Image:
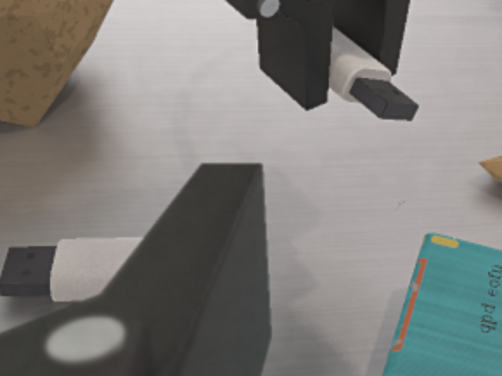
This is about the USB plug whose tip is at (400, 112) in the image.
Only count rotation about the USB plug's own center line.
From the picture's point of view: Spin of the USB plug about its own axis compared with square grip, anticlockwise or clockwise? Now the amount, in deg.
clockwise, 27 degrees
